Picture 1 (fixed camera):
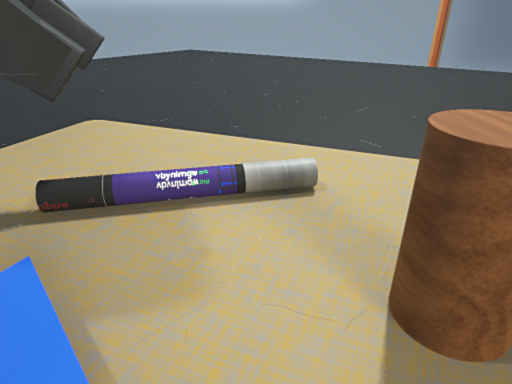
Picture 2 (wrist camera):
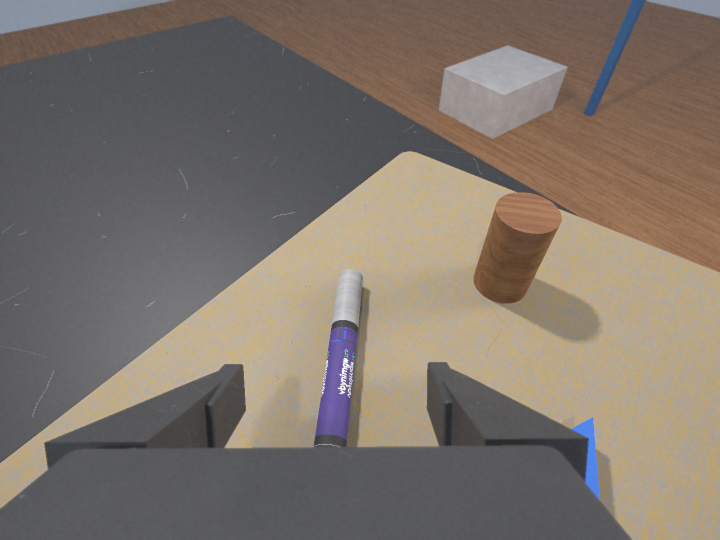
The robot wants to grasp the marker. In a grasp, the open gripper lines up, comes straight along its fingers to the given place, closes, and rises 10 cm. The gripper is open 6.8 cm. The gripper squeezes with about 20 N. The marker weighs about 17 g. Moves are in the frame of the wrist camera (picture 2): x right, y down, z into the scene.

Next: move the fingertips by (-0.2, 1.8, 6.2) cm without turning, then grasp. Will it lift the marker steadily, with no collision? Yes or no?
Yes

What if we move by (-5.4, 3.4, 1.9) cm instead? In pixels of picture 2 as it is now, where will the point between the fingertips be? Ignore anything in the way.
(209, 454)

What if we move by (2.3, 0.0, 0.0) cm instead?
(396, 387)

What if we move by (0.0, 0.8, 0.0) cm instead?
(335, 408)

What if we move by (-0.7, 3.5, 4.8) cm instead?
(326, 427)

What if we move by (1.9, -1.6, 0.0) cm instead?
(386, 344)

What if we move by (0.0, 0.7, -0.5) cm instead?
(335, 411)

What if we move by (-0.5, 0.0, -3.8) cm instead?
(308, 427)

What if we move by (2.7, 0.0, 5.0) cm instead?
(396, 357)
